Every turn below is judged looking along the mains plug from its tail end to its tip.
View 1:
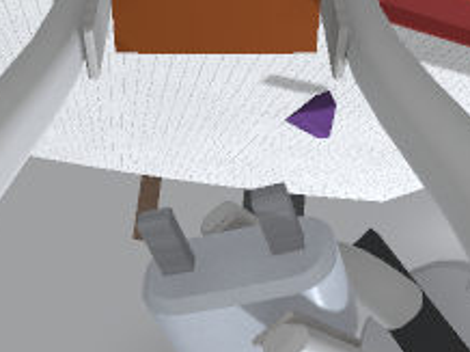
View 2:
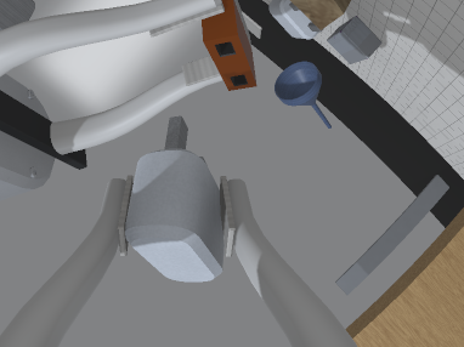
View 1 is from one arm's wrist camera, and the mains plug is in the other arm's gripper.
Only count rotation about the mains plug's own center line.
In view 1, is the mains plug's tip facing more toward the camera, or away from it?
toward

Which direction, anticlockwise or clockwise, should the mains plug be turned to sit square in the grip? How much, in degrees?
20° clockwise
